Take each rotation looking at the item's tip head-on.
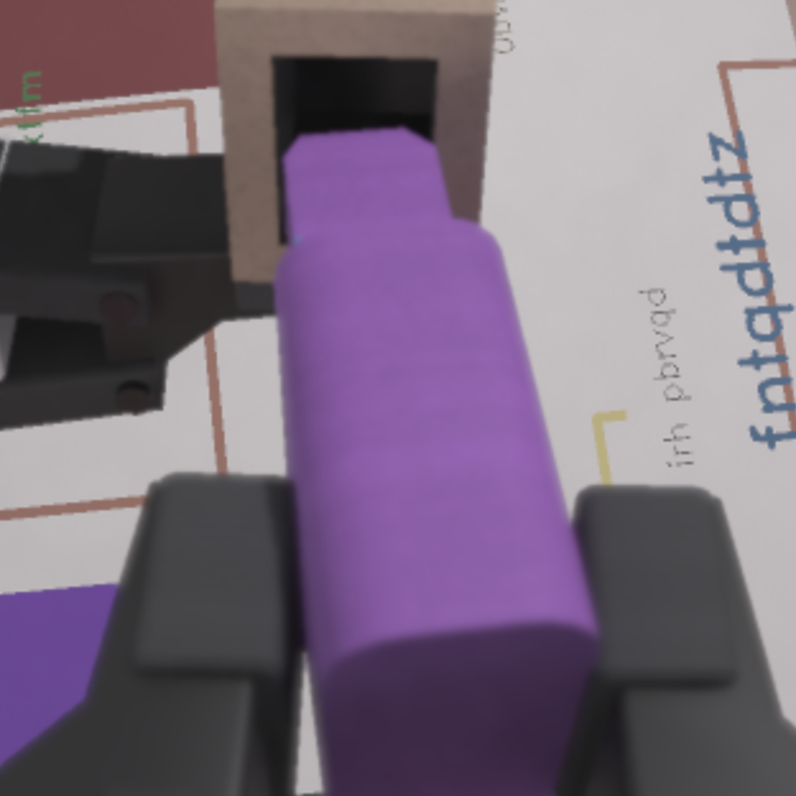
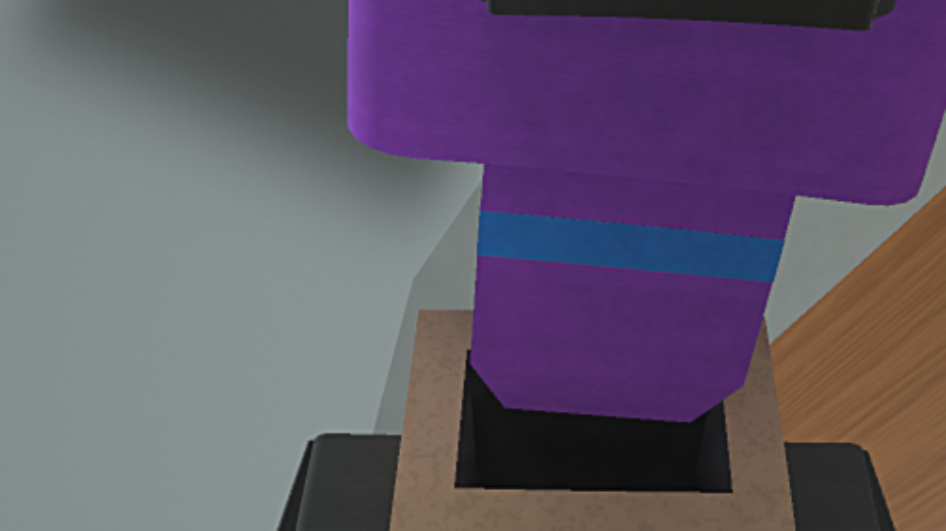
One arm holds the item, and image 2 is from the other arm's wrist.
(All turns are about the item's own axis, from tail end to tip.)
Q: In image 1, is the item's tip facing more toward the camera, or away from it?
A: Away
